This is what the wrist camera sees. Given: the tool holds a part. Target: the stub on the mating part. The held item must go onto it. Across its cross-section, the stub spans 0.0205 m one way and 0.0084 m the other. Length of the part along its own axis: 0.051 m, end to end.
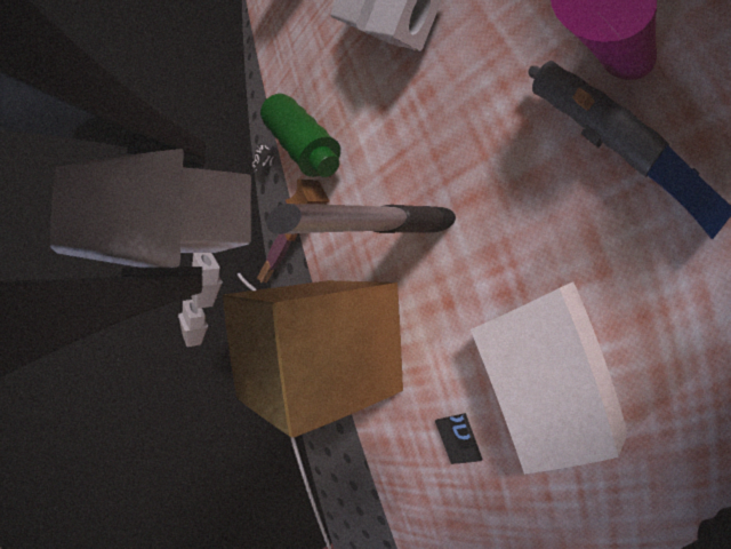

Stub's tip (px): (282, 219)
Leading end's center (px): (230, 217)
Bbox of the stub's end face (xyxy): [266, 203, 300, 234]
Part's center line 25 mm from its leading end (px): (147, 214)
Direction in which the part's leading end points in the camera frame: [0.74, -0.03, 0.67]
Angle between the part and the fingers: 27°
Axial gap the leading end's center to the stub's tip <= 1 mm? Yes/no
No
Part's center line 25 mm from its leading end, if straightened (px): (146, 220)
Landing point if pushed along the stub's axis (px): (265, 216)
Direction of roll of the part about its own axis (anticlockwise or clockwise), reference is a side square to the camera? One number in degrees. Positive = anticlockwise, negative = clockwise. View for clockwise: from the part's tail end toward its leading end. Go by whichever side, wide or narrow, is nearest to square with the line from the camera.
10
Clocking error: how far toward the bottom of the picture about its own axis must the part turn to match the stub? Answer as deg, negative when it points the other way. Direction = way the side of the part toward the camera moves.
2
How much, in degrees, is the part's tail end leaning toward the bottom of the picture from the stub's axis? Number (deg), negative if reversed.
-4
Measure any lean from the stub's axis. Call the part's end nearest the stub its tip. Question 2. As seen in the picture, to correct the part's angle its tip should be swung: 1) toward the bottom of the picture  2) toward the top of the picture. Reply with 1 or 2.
2
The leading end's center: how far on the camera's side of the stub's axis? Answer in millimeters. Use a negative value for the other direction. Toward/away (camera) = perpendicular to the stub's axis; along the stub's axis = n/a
-10.5
